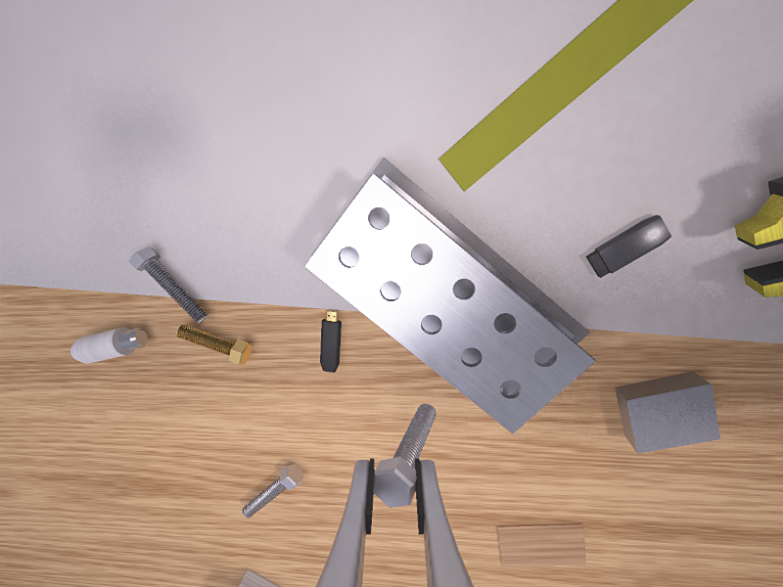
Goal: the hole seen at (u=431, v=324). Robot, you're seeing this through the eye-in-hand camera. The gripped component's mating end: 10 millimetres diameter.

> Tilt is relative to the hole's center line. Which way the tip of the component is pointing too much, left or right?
It points too much to the right.
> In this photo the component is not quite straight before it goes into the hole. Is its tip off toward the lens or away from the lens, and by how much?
Away from the lens, 2°
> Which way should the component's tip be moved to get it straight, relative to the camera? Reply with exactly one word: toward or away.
toward
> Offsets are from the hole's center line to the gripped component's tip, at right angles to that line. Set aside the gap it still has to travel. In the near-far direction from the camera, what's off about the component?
It's too far from the camera.
